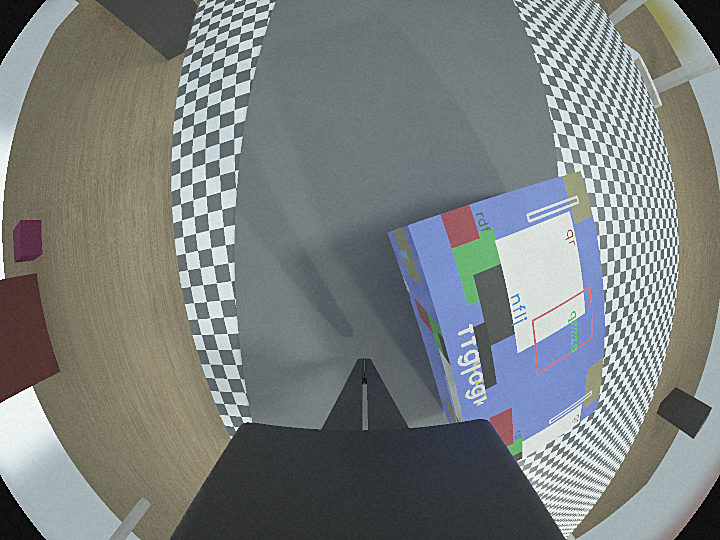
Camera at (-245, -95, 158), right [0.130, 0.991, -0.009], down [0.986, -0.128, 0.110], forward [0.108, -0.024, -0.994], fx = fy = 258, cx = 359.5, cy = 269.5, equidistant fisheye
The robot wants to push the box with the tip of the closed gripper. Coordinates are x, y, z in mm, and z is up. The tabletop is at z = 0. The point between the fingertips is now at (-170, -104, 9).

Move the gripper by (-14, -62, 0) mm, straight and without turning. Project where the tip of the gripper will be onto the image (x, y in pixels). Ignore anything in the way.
(267, 349)

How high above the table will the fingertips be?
9 mm

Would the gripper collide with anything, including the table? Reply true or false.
false

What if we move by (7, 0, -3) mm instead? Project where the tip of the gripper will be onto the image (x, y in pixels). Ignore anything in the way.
(365, 367)
